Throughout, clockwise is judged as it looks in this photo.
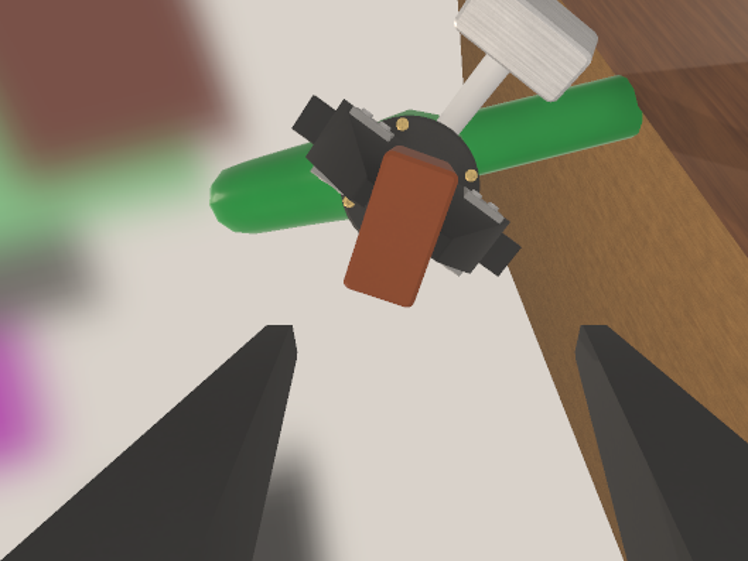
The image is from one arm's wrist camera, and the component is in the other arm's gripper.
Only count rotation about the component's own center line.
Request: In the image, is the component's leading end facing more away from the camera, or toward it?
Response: Toward
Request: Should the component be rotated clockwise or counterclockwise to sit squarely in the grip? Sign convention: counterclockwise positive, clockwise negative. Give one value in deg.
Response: -17
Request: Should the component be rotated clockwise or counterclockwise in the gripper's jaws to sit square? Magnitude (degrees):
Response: 17° clockwise
